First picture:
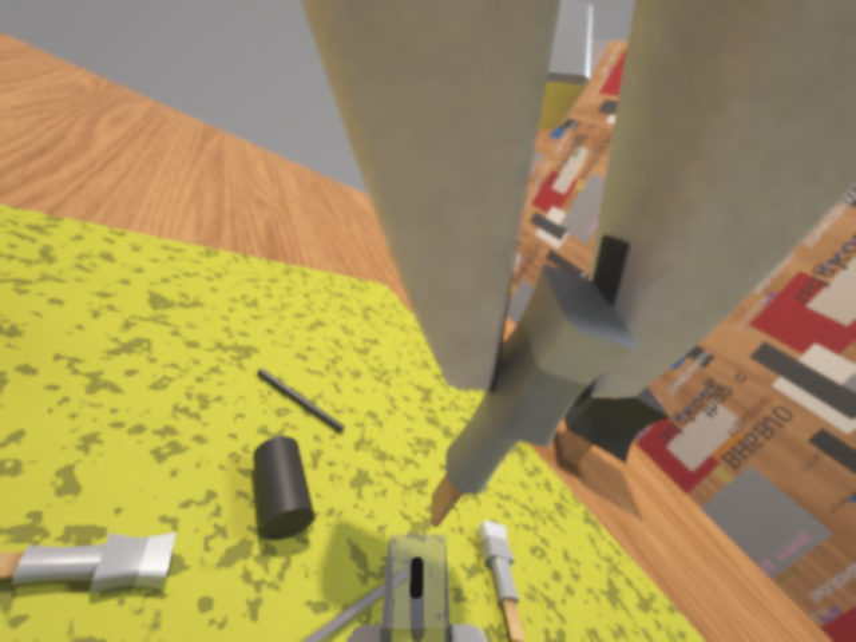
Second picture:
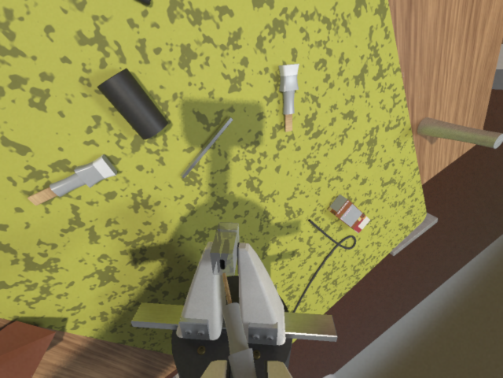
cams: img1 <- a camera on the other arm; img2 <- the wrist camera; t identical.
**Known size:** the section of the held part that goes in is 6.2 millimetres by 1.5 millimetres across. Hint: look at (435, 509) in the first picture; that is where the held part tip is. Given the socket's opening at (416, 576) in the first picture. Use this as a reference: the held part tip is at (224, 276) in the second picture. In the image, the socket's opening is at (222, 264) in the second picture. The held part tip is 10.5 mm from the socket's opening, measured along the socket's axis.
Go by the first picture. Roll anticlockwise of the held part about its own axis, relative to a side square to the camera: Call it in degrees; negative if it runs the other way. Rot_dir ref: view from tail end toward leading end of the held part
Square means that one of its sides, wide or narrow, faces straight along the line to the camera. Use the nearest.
+32.8

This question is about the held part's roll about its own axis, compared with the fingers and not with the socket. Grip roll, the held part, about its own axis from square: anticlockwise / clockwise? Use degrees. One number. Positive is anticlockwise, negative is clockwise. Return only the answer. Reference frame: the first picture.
-0.9

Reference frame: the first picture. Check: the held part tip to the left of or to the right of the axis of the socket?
Right

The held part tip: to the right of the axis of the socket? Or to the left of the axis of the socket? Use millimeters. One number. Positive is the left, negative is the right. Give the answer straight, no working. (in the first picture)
-3.2

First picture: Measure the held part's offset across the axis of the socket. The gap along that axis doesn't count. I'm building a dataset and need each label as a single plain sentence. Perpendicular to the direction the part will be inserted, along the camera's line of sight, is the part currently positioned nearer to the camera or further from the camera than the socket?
It is positioned further from the camera.

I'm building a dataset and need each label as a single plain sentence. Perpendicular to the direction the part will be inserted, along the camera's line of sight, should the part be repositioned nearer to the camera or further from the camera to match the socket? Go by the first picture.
It should be repositioned nearer to the camera.

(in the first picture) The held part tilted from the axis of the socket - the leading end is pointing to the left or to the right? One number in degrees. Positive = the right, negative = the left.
-19.7

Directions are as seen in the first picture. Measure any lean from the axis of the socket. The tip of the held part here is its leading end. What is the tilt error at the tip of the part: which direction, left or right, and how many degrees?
Left, 19.7°

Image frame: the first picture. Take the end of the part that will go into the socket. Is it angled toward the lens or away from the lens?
Away from the lens

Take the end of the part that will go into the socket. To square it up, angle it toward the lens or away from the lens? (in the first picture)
Toward the lens

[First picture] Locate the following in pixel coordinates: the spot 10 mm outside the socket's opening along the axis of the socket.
(415, 539)

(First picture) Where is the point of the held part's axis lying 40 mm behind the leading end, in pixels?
(558, 339)

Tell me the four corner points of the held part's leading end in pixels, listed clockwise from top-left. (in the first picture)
(431, 491), (439, 493), (439, 528), (430, 527)

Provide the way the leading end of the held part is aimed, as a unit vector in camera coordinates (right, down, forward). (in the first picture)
[-0.34, 0.76, 0.56]

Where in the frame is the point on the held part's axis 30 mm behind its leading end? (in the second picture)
(241, 359)

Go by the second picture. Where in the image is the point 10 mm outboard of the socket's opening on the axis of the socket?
(218, 282)

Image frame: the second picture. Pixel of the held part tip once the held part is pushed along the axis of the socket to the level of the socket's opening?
(228, 257)

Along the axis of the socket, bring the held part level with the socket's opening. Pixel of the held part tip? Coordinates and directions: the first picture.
(434, 548)

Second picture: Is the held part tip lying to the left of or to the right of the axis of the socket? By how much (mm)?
Right, 2.0 mm

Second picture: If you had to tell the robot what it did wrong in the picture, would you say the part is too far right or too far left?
I'd say it's too far right.
